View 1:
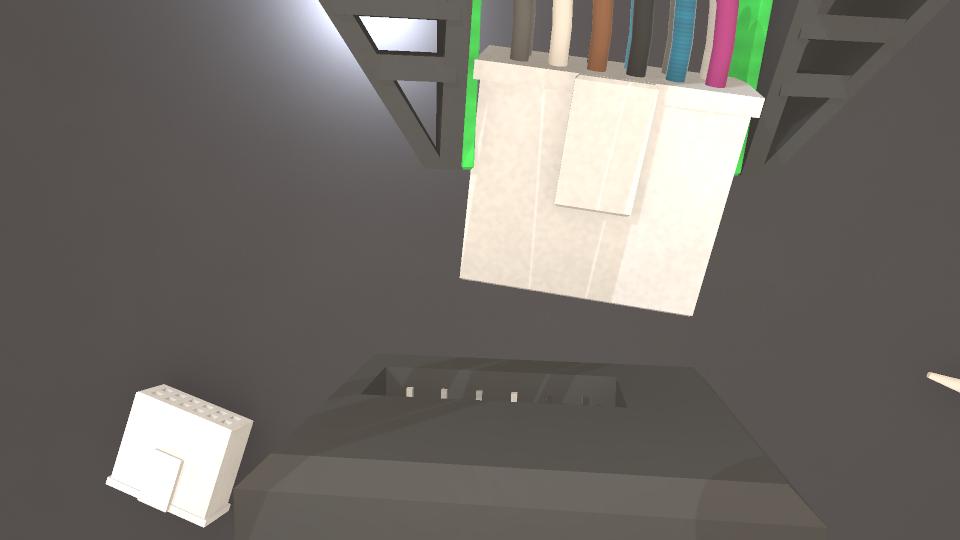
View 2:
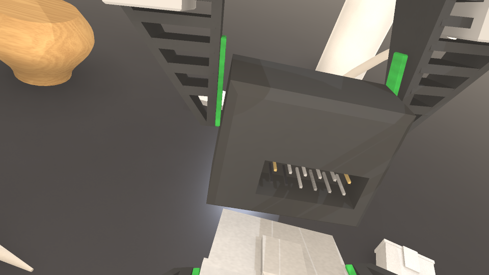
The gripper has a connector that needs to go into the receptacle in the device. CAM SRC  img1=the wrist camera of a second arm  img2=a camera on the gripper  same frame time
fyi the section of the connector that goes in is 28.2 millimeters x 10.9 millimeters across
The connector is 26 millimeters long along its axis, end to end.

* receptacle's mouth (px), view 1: (495, 385)
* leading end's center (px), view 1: (574, 278)
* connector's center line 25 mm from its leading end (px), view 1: (613, 80)
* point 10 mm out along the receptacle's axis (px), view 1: (497, 299)
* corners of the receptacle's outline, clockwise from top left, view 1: (385, 366), (616, 376), (627, 407), (360, 394)
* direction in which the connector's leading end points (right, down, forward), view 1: [-0.11, 0.89, 0.45]
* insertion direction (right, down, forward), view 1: [-0.02, 0.99, 0.12]
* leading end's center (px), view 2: (272, 240)
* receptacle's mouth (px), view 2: (311, 186)
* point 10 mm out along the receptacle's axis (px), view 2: (318, 212)
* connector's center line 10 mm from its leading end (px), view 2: (273, 262)
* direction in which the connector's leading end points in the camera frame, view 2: [0.06, -0.18, 0.98]
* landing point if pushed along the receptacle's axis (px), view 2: (269, 210)
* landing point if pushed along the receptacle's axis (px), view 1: (571, 364)

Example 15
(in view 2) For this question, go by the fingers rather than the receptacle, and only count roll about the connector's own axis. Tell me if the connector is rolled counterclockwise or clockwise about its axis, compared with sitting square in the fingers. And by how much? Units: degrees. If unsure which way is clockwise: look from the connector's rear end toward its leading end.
clockwise, 15°

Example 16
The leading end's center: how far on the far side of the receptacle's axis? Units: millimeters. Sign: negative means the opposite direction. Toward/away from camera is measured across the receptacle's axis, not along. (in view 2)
6.3

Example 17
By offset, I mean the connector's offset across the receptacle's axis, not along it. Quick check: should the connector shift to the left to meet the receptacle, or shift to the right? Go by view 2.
It should shift to the right.

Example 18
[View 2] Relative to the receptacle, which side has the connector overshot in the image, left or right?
Left

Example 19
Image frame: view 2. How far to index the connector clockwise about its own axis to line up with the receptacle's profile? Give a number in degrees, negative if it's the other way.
-1

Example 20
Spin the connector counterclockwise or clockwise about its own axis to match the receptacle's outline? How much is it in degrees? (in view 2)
counterclockwise, 1°

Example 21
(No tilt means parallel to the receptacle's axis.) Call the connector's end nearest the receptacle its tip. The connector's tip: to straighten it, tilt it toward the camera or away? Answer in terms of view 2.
Toward, by 20°.

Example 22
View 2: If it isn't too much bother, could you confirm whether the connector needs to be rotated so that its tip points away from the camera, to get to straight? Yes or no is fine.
No
